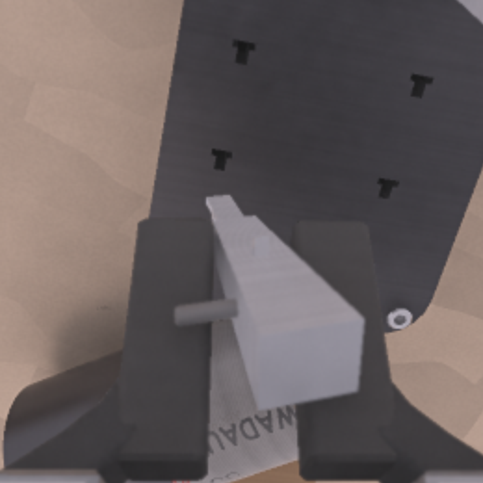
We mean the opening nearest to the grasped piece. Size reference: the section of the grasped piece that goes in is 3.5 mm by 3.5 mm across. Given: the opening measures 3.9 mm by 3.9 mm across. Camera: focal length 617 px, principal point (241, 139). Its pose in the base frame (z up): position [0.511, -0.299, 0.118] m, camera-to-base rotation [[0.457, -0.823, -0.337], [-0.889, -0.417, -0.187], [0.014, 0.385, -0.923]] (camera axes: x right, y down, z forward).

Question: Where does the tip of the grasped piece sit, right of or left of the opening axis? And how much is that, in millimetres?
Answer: Left, 0.2 mm
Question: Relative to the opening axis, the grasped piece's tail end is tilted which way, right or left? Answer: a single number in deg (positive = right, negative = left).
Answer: 15
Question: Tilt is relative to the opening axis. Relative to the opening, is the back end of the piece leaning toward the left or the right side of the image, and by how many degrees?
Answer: Toward the right side, 15 degrees
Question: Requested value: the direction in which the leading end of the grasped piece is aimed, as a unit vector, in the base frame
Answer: [-0.18, 0.20, -0.96]
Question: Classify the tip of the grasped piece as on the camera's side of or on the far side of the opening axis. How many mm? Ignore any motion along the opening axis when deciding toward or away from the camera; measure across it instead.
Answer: Camera's side, 1.8 mm
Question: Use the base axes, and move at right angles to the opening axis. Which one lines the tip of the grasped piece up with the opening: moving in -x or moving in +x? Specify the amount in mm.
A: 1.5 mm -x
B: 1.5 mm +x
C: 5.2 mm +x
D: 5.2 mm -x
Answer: A
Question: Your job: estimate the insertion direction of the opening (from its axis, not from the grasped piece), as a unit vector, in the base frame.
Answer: [0.00, 0.00, -1.00]
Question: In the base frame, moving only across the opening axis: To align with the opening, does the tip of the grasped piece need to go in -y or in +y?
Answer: -y
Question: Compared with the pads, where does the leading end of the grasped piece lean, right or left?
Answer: Left
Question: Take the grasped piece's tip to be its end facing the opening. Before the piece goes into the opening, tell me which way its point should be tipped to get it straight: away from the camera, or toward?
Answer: Toward
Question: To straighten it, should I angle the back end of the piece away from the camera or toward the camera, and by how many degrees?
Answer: Away from the camera, 5 degrees
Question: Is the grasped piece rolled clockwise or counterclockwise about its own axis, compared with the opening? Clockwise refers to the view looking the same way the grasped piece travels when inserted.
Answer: Counterclockwise
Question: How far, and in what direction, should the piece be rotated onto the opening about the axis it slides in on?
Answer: 10 degrees clockwise
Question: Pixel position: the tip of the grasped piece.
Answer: (217, 206)
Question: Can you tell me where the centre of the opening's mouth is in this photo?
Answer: (221, 160)
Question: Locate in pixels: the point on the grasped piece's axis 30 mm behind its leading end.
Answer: (288, 327)
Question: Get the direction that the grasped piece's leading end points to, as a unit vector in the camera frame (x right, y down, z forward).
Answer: [-0.27, -0.30, 0.91]
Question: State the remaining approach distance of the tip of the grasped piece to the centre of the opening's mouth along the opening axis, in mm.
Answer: 20.1 mm
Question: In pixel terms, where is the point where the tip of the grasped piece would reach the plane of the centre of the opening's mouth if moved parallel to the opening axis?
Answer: (220, 151)
